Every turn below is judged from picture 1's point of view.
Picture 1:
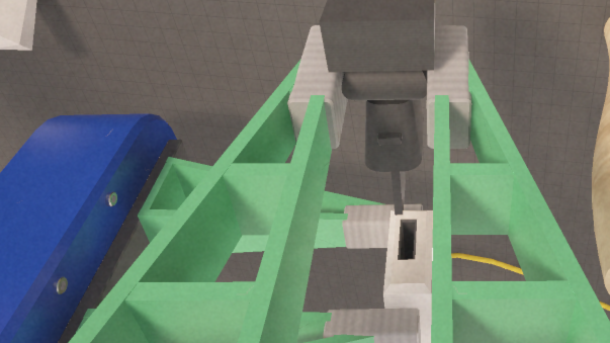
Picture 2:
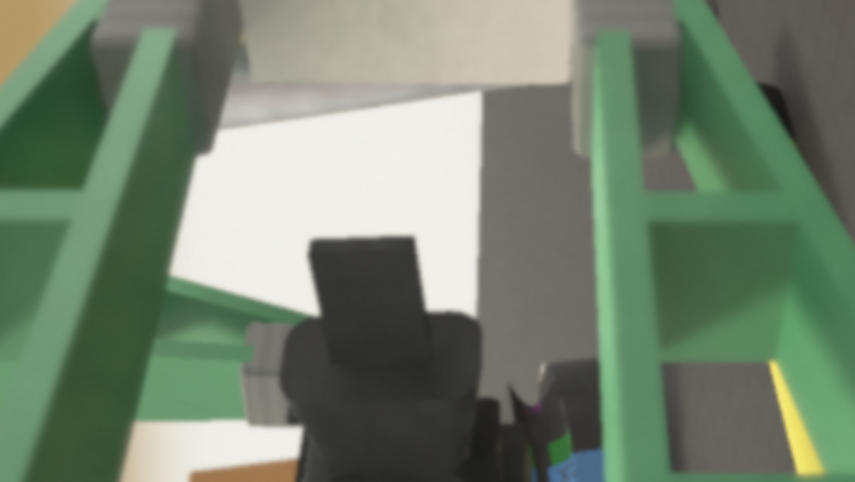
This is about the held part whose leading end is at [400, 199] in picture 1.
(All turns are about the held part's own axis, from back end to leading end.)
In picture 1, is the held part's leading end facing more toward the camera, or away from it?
away

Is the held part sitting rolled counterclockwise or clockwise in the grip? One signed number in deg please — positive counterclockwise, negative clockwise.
0
